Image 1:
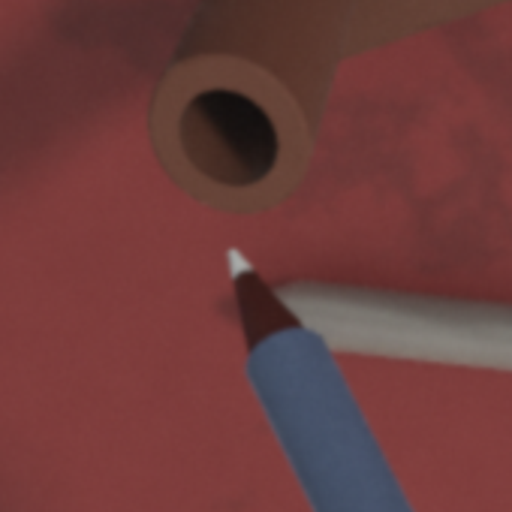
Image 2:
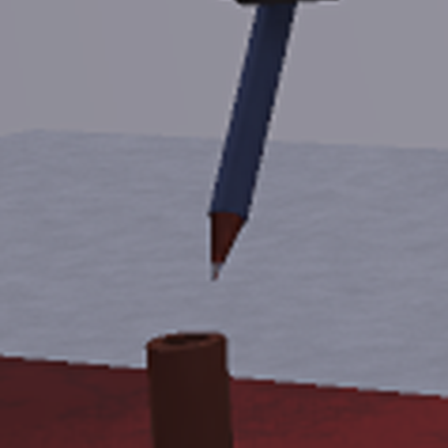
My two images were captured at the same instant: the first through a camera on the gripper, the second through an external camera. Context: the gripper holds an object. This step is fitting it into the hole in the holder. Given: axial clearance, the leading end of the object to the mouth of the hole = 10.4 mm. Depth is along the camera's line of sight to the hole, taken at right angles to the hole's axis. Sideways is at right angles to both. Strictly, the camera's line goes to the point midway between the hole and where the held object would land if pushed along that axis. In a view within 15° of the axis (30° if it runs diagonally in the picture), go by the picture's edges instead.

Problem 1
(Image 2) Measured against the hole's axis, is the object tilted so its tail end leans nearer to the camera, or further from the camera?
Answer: Further

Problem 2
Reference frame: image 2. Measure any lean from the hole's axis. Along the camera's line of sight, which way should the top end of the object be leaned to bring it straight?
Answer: Toward the camera

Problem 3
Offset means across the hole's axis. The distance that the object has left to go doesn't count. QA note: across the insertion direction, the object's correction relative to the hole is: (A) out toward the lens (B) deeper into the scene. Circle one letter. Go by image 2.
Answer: A

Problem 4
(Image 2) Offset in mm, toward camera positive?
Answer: -2 mm

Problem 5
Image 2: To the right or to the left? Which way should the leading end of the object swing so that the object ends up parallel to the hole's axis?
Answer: Right

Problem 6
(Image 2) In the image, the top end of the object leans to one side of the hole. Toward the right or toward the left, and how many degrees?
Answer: Toward the right, 16°
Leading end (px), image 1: (232, 252)
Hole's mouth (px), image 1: (228, 139)
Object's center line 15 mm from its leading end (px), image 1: (295, 377)
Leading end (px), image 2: (213, 281)
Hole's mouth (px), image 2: (186, 339)
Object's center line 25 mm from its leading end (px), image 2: (240, 161)
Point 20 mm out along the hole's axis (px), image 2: (179, 235)
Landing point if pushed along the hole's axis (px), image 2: (216, 334)
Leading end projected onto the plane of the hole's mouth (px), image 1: (250, 199)
